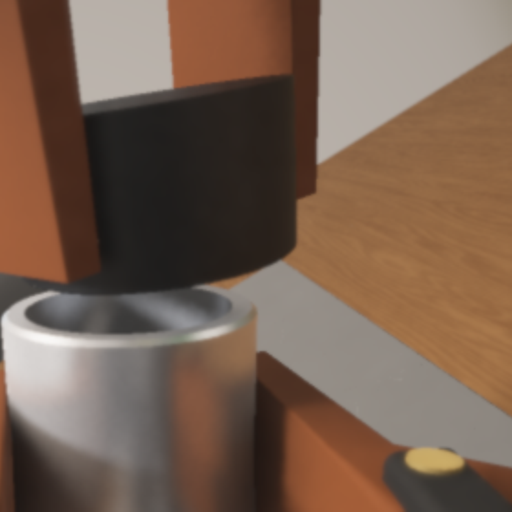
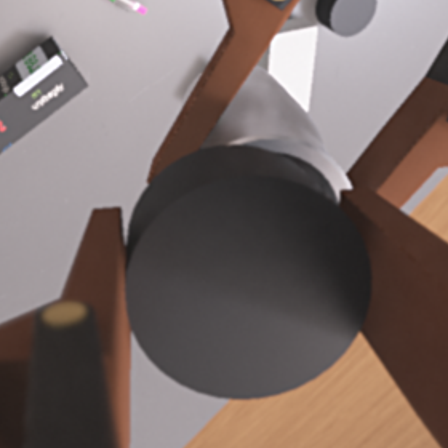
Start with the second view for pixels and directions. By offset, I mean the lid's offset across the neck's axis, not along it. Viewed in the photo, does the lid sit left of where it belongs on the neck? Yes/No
Yes
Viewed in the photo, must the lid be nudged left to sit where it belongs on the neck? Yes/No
No
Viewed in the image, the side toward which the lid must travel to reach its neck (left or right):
Right
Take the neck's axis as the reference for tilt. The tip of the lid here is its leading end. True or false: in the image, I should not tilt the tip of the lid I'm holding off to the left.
True
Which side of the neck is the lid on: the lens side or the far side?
the far side
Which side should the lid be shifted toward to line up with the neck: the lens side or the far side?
the lens side
